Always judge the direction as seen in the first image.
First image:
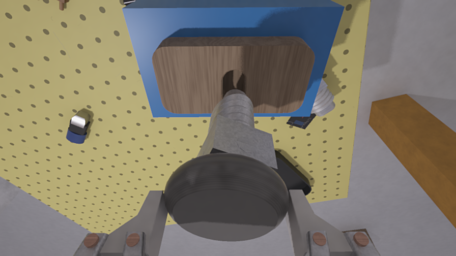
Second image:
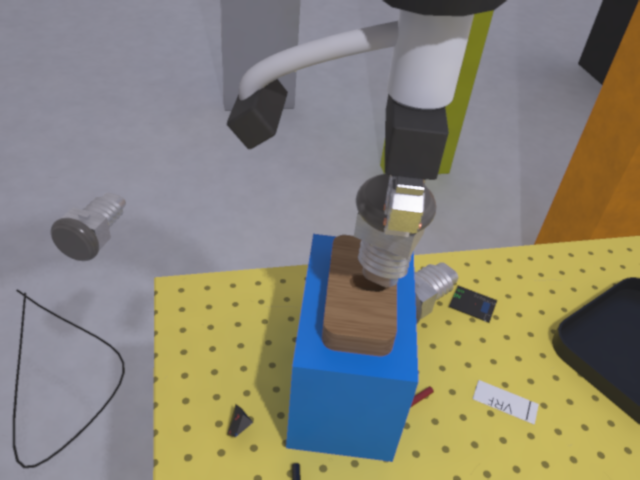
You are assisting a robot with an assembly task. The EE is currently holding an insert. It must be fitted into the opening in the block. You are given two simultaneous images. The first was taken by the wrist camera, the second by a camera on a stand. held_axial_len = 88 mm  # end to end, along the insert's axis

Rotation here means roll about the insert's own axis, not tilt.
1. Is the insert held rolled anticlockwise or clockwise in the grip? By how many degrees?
clockwise, 22.8°
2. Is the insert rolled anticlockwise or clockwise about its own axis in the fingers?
clockwise
